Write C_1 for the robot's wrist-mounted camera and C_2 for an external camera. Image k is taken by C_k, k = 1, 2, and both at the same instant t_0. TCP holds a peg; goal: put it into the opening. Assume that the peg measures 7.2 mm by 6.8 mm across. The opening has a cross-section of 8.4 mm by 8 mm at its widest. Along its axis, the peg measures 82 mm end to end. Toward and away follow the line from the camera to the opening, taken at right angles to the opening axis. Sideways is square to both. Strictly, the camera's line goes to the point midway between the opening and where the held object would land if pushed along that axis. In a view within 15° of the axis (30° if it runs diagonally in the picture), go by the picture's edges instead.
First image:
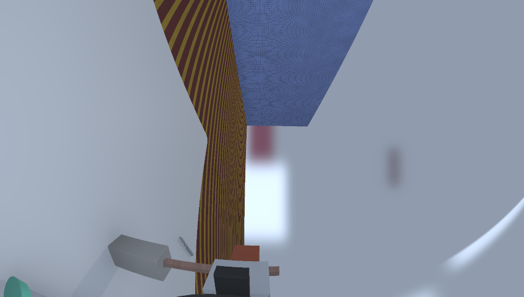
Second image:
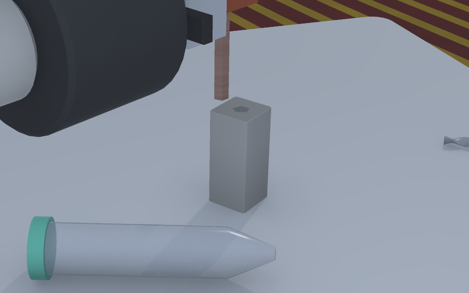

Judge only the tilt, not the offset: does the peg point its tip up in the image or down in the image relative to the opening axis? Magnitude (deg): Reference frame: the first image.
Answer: Down, 1 degree
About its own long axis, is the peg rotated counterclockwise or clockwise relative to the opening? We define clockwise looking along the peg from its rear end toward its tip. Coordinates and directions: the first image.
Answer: Clockwise
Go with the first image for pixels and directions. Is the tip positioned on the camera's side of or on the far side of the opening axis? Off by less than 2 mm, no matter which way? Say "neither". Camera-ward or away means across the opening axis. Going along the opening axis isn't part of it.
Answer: Camera's side
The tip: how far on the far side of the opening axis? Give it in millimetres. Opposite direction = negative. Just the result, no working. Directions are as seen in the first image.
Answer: -9.9
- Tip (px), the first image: (166, 262)
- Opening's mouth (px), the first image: (165, 263)
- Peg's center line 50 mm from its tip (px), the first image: (232, 270)
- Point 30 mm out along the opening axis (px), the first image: (200, 269)
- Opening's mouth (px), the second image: (240, 108)
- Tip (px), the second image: (221, 97)
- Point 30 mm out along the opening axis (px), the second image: (242, 52)
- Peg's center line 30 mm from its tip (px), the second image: (221, 40)
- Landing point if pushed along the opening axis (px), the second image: (220, 108)
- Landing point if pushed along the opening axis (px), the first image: (159, 260)
